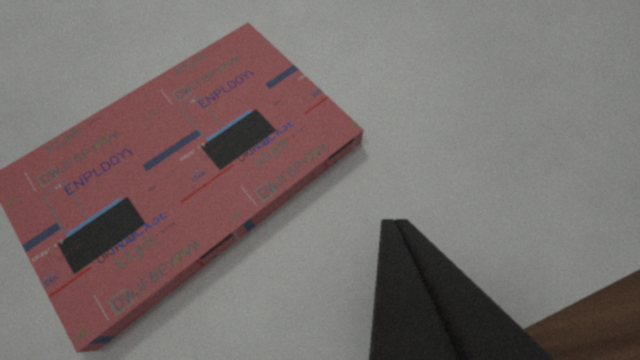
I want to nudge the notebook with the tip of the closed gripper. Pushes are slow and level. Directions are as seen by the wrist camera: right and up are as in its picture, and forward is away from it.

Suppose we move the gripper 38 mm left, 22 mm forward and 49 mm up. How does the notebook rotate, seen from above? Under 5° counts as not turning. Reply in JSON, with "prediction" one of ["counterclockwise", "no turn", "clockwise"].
{"prediction": "counterclockwise"}

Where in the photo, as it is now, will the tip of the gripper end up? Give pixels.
(297, 107)

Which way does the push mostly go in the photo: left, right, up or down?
up

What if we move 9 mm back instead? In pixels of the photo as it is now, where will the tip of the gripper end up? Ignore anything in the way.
(399, 229)

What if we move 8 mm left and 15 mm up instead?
(371, 186)
